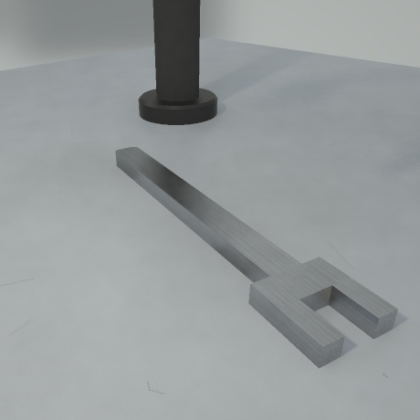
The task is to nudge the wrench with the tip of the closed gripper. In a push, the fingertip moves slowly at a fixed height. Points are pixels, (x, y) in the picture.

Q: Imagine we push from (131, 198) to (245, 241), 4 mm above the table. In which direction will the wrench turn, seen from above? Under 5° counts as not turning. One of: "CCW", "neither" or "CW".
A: neither
